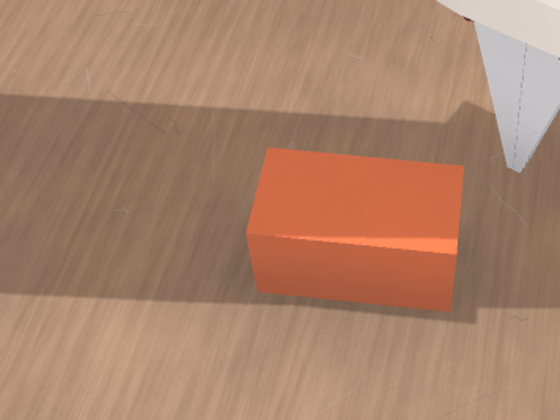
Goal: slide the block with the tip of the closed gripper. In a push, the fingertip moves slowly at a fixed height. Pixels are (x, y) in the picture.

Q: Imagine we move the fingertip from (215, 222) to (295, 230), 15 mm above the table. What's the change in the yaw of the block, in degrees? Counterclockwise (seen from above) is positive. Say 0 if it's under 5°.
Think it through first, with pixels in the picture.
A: In the picture, it goes mostly right.
The center of mass is at (359, 229). Projected to the push's height, it's at (359, 237).
The push's line passes through the center of mass.
Pushing right, through the center of mass, slides it with almost no turn.
Answer: 0
